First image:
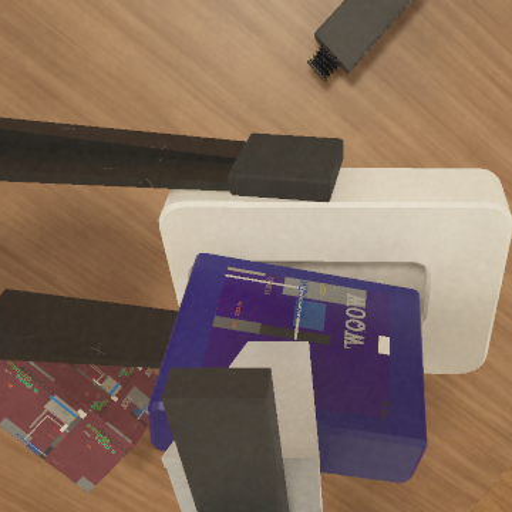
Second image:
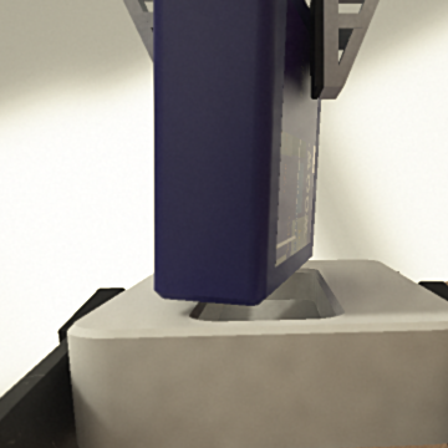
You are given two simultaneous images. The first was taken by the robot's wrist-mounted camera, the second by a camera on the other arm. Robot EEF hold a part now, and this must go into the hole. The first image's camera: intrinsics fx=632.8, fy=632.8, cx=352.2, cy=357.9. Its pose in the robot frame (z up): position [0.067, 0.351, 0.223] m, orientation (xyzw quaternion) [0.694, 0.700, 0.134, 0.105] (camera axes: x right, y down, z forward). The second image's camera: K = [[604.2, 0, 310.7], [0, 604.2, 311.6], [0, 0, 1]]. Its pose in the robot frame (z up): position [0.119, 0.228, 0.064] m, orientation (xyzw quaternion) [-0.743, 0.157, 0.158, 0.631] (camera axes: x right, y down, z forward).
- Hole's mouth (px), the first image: (310,296)
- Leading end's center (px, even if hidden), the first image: (306,292)
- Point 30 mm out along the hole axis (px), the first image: (304,375)
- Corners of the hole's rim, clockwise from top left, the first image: (188,264), (428,264), (422,326), (202,326)
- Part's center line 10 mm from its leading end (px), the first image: (303,319)
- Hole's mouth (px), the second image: (268,287)
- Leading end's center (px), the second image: (250,274)
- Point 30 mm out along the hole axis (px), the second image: (264,128)
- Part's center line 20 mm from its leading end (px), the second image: (253,169)
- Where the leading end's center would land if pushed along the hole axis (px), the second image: (250,288)
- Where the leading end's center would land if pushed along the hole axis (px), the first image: (307,286)
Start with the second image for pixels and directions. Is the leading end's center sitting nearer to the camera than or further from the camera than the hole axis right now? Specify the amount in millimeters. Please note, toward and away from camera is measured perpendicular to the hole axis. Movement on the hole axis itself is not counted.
1 mm nearer
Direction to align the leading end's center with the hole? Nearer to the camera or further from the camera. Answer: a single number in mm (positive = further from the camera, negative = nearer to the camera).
1
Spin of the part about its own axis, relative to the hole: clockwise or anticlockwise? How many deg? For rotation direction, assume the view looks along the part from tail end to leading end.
11.1° clockwise
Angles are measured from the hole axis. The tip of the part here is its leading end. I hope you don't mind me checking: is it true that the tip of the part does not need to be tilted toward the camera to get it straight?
No
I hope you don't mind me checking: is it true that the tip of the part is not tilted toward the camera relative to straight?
Yes
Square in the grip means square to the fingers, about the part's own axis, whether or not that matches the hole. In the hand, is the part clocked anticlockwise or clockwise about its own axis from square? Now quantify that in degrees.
11.2° clockwise
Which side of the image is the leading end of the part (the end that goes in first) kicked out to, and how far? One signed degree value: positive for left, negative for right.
3.6°
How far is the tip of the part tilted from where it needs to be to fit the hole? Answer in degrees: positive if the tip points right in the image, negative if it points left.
-3.6°
